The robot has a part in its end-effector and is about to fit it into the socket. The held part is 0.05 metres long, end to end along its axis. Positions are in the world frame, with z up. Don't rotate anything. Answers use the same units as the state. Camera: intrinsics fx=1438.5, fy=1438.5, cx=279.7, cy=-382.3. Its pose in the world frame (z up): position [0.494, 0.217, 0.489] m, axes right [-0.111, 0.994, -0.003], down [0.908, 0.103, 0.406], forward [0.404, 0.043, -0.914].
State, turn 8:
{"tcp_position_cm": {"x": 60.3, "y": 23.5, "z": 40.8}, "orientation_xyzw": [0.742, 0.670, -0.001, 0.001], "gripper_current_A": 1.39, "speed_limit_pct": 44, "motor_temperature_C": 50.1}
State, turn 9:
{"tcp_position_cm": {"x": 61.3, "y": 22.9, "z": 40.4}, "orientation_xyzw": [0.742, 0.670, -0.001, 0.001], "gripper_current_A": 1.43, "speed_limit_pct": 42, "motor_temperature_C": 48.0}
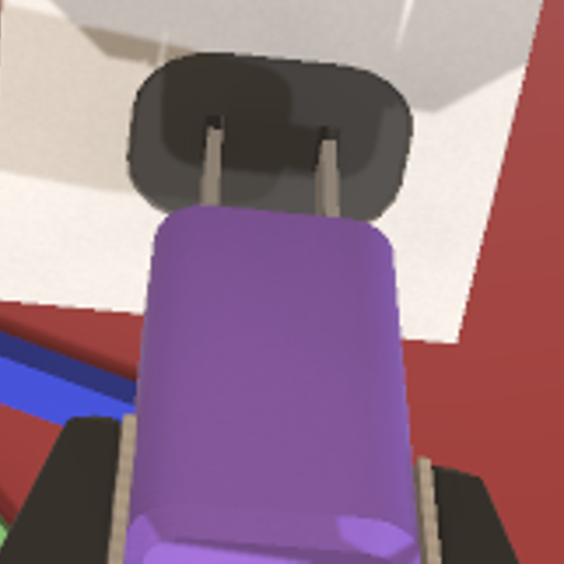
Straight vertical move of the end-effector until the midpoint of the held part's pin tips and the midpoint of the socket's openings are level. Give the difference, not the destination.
{"x": 0.0, "y": 0.0, "z": -0.1}
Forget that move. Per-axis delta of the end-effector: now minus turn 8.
{"x": 1.0, "y": -0.6, "z": -0.4}
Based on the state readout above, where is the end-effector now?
{"x": 61.3, "y": 22.9, "z": 40.4}
